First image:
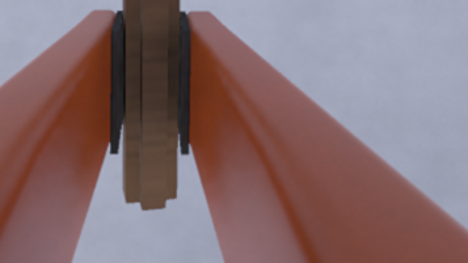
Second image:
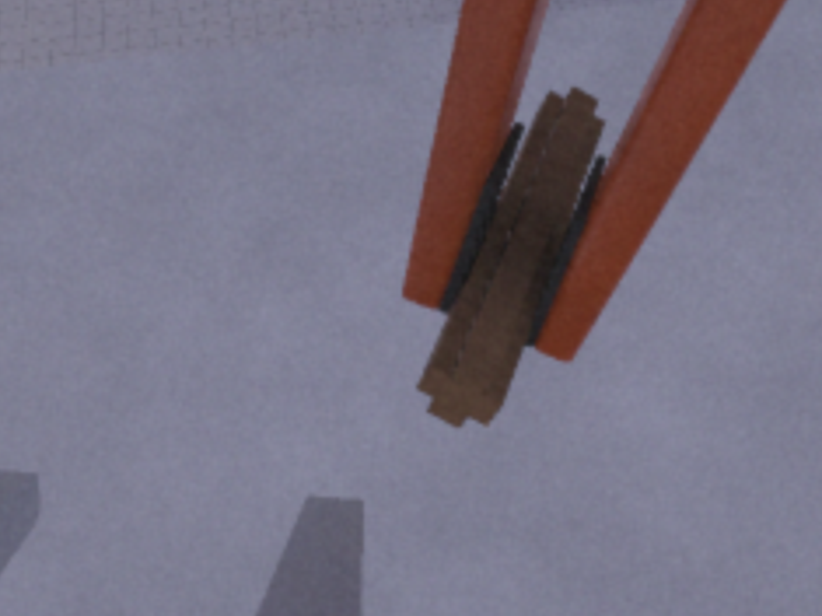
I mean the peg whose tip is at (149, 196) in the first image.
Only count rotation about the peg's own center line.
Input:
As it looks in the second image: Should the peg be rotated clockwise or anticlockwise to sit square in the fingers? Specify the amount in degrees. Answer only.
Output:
9.5° anticlockwise
